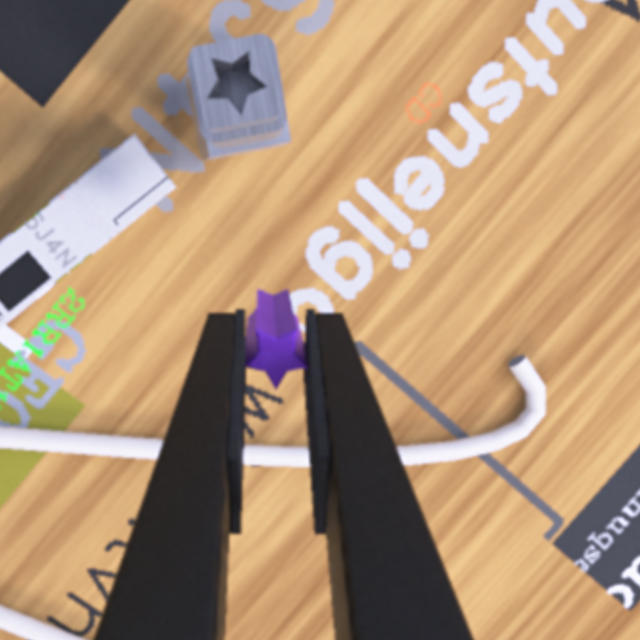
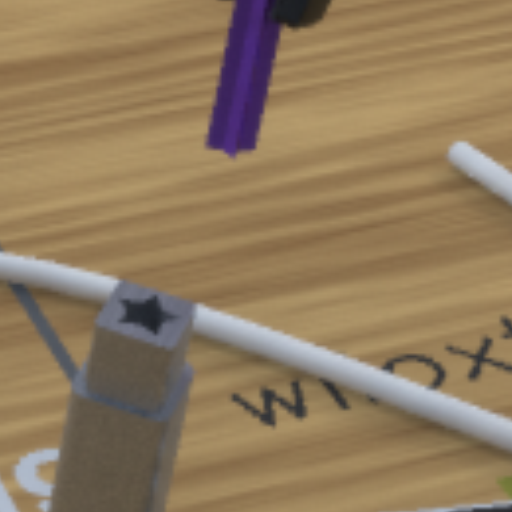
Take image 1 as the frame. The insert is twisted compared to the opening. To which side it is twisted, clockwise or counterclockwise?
Clockwise

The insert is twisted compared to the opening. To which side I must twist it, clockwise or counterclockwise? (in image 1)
Counterclockwise

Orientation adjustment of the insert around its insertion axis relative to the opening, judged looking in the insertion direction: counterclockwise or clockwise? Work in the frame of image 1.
counterclockwise

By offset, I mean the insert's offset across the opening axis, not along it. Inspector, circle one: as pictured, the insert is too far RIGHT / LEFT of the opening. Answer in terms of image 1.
Right

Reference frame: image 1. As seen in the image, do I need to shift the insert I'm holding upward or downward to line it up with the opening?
upward
